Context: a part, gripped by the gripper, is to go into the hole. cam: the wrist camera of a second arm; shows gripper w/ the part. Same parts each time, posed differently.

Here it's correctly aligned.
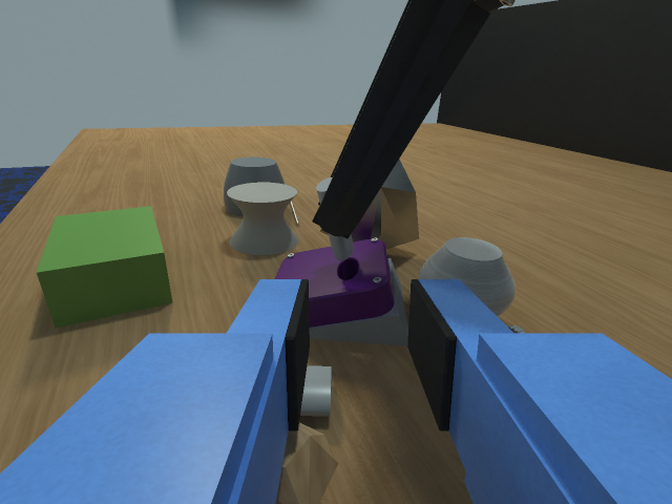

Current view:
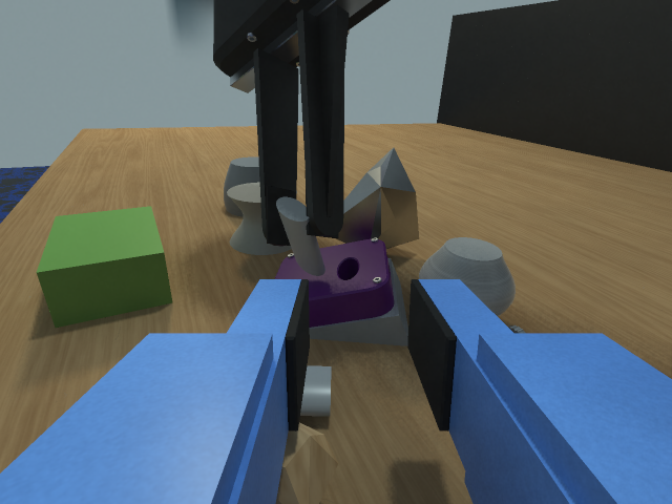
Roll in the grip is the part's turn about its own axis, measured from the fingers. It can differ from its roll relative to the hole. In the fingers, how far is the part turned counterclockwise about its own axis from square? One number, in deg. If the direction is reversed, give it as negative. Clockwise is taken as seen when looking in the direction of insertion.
-25

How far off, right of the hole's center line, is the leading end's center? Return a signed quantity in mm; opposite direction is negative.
-18.0
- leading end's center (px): (309, 262)
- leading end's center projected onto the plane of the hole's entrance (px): (314, 276)

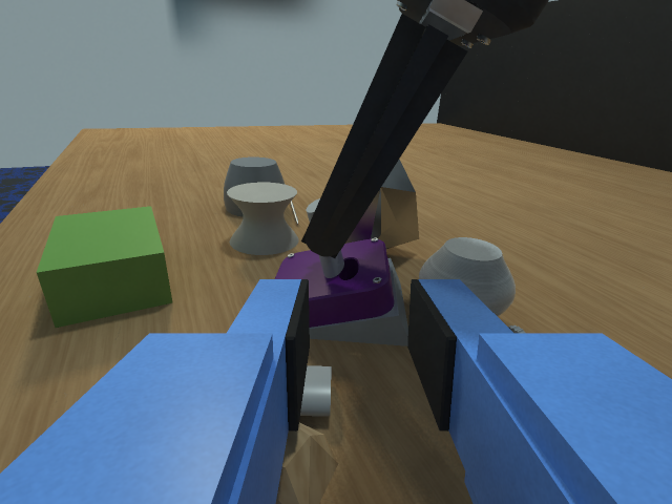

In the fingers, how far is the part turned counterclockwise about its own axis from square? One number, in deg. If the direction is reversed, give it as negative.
0

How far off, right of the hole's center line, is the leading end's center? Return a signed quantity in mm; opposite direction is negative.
-6.9

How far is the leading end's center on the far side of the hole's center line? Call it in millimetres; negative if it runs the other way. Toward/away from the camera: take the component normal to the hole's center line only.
3.0
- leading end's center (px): (334, 267)
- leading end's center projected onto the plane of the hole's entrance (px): (334, 268)

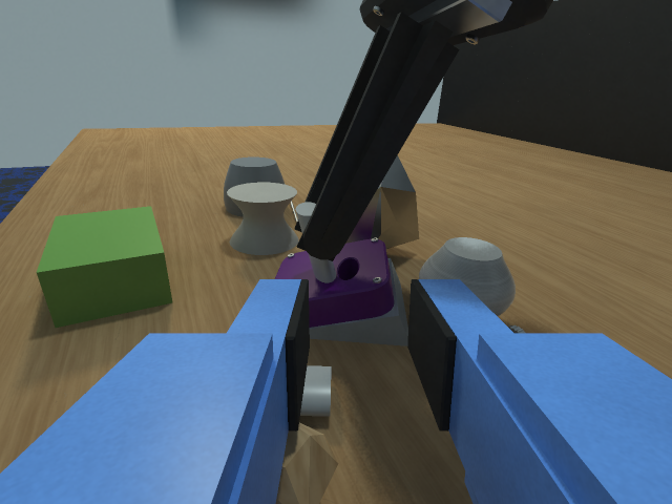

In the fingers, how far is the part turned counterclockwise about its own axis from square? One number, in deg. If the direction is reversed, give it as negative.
8

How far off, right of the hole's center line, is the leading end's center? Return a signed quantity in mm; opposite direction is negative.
-12.1

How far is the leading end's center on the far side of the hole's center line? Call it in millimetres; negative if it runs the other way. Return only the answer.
-2.7
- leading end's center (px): (324, 272)
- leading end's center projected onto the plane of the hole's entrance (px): (325, 276)

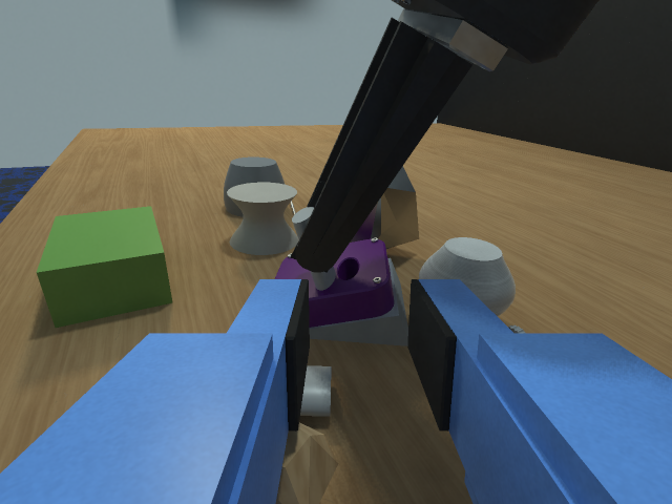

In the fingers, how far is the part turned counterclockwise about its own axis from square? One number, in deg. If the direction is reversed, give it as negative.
1

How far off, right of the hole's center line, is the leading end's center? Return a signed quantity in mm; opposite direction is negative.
-12.3

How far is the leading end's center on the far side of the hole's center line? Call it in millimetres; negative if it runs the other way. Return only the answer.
-6.5
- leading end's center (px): (325, 278)
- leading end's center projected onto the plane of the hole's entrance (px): (325, 279)

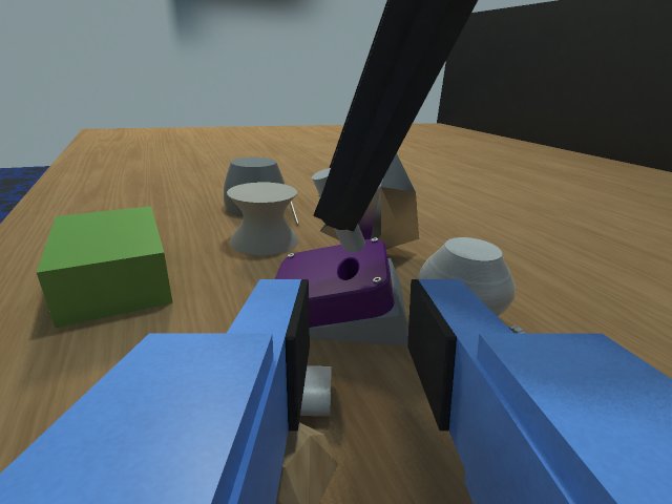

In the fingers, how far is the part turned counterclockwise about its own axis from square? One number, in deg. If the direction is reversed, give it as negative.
17

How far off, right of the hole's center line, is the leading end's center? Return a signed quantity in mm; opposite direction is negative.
5.1

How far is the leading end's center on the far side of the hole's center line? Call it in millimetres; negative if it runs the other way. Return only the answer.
-14.0
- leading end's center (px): (353, 243)
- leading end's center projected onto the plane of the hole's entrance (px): (361, 278)

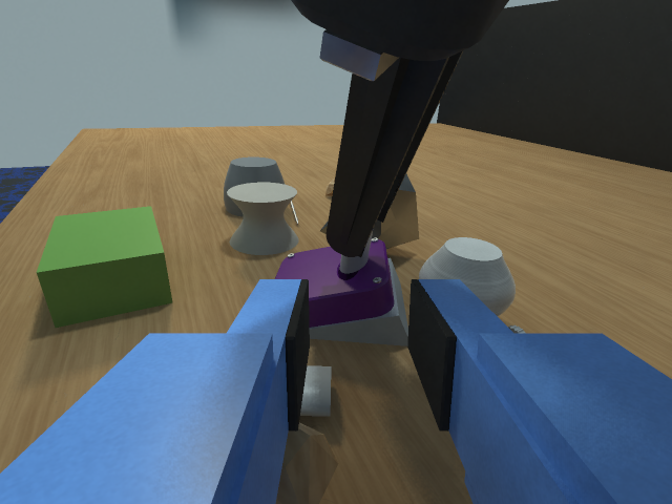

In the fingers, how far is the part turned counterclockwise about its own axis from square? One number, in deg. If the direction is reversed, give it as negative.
-4

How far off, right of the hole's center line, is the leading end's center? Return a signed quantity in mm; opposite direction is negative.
3.6

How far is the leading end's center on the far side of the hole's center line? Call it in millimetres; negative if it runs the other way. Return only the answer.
-0.8
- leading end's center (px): (354, 263)
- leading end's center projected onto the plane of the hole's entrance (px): (355, 267)

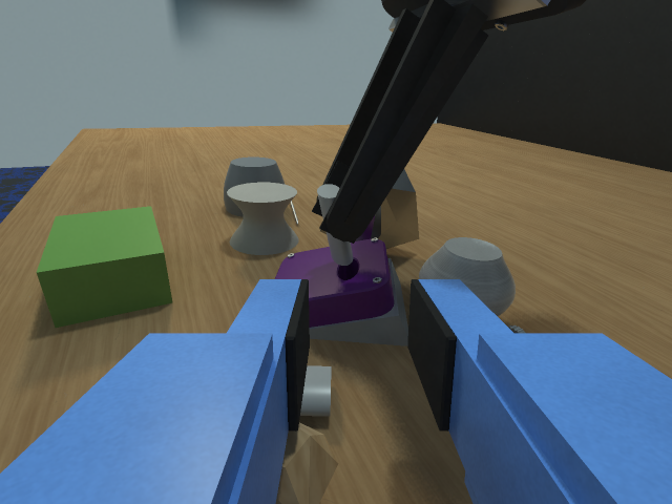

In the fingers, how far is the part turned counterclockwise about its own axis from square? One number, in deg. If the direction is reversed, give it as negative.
0

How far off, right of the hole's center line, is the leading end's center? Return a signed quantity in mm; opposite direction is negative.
-1.5

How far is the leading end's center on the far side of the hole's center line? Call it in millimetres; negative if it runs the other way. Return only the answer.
1.1
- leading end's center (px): (341, 255)
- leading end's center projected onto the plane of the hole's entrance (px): (345, 267)
